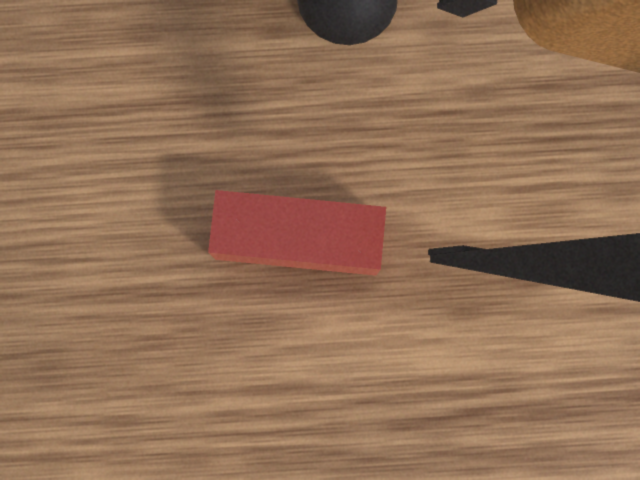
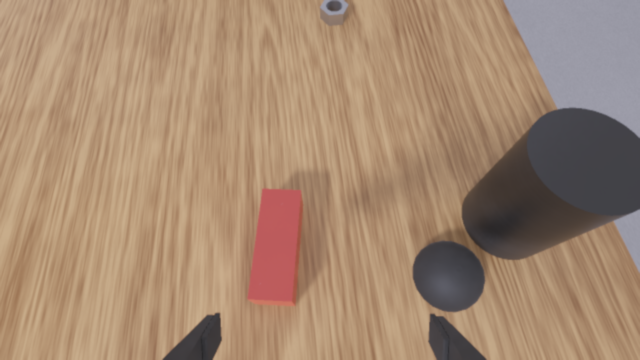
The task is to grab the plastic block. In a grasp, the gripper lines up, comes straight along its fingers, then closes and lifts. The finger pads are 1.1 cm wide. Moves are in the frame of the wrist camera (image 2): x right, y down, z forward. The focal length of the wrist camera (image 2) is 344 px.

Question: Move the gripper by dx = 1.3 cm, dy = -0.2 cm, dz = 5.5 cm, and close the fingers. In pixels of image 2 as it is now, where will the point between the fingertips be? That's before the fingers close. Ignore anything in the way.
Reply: [349, 275]

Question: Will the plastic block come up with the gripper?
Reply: No.

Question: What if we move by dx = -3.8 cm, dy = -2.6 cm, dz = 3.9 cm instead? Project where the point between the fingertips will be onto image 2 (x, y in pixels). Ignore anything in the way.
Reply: [239, 232]

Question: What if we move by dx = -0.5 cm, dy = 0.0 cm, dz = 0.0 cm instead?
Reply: [308, 326]

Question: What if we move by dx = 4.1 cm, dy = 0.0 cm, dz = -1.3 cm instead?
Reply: [461, 345]

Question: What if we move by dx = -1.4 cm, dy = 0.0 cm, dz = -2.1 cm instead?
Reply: [276, 358]

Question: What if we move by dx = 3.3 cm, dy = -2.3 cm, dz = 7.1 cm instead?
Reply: [383, 229]

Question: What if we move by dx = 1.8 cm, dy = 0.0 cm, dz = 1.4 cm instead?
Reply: [370, 310]

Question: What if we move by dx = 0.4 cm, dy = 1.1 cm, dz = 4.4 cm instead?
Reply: [332, 311]
